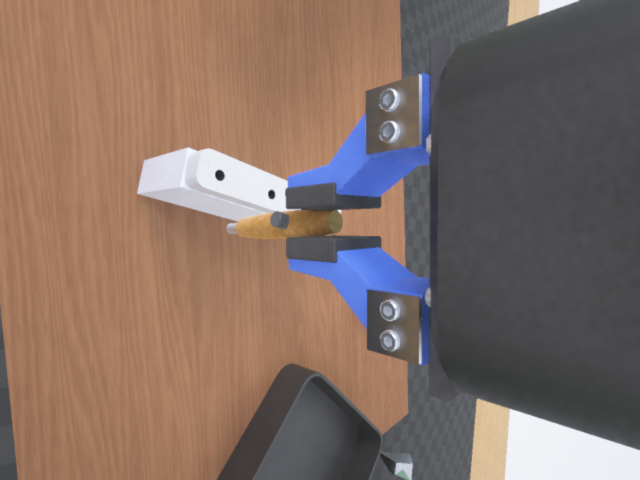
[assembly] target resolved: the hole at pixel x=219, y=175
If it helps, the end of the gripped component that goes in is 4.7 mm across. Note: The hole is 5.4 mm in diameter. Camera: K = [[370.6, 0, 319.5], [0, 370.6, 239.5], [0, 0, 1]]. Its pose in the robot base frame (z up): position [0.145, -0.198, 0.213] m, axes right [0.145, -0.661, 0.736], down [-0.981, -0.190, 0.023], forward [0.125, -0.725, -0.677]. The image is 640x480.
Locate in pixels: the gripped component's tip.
(230, 228)
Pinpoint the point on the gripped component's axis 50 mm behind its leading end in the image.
(306, 223)
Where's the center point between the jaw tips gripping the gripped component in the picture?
(310, 223)
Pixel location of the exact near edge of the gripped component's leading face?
(226, 229)
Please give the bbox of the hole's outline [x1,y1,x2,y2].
[214, 169, 224, 181]
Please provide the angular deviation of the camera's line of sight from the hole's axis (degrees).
33°
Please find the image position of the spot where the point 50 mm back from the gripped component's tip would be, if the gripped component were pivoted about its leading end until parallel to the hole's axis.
(306, 228)
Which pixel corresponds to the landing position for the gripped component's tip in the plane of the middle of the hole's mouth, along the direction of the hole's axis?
(226, 228)
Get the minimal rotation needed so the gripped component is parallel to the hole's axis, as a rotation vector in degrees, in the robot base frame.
[1, -2, 0]
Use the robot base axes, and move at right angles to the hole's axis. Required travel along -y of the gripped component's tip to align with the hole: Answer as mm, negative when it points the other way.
-8.6
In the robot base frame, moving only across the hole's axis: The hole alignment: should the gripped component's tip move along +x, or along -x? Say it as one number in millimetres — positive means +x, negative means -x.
23.4
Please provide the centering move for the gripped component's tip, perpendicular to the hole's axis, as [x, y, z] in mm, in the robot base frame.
[23.4, 8.6, 0.0]
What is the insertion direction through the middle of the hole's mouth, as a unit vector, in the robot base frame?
[0.00, 0.00, -1.00]
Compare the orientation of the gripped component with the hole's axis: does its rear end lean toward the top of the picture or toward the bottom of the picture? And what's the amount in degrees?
Up, 2°
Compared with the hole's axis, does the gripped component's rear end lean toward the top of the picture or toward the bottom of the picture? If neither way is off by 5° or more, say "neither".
neither
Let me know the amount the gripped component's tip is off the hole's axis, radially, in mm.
24.9 mm
